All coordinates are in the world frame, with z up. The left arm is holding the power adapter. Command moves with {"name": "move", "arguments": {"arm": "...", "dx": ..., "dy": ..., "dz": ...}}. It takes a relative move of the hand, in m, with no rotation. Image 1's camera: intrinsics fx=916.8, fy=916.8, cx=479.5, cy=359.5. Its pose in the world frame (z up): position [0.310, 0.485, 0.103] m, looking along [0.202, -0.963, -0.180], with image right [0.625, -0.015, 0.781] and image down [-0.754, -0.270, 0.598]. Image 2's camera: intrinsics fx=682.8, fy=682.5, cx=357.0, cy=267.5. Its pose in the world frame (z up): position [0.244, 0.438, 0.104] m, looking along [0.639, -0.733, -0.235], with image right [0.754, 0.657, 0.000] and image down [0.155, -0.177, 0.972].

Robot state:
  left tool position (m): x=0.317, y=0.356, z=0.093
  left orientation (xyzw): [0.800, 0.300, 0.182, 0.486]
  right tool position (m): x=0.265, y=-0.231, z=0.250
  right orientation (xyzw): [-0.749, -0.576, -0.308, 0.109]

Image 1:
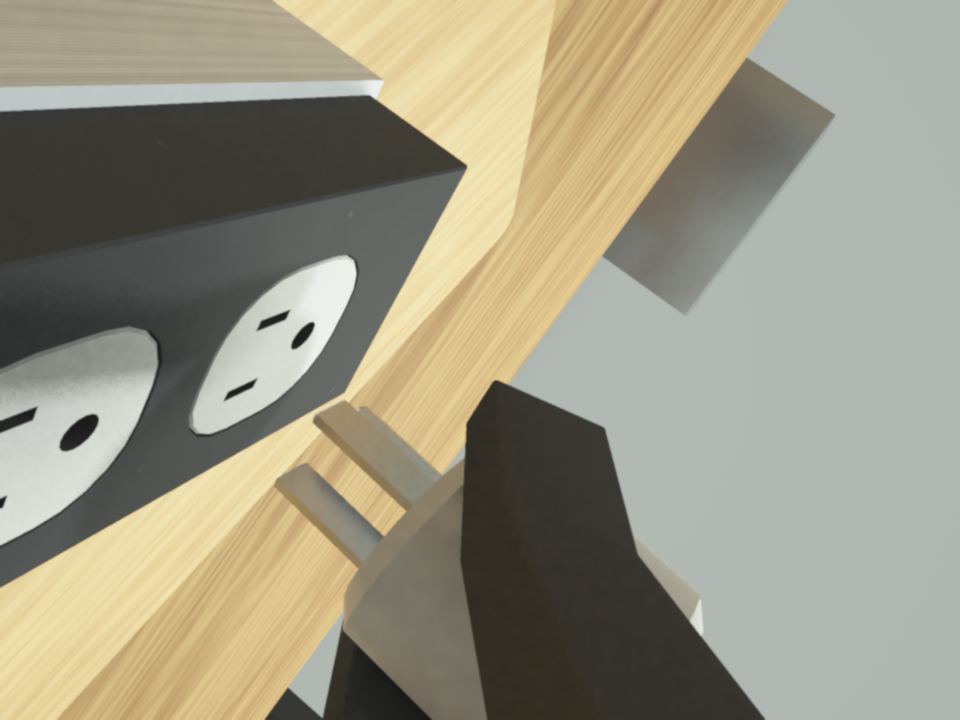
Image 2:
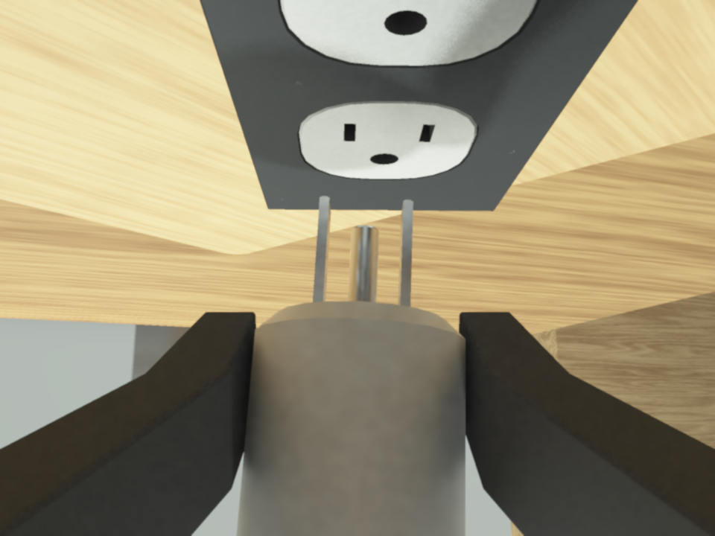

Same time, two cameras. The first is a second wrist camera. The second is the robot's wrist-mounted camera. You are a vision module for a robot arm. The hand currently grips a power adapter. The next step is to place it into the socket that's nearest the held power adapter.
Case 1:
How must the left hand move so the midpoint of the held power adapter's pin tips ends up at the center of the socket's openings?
{"name": "move", "arguments": {"arm": "left", "dx": 0.005, "dy": 0.000, "dz": -0.014}}
